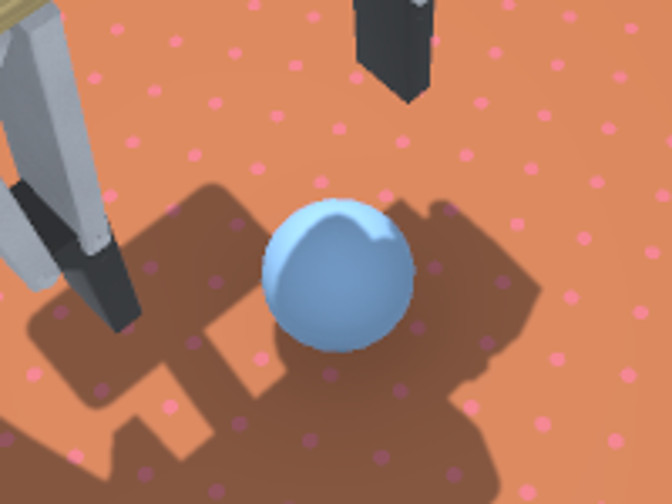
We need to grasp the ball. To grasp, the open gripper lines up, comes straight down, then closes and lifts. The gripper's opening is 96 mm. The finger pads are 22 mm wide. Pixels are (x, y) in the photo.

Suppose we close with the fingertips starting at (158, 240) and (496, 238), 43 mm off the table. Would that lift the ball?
No.
